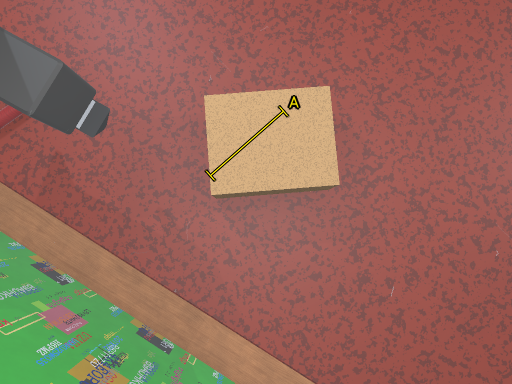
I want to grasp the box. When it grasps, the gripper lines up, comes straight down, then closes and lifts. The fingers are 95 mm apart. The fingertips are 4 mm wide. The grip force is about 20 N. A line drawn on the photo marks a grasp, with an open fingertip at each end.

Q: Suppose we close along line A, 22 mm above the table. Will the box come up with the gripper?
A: No.
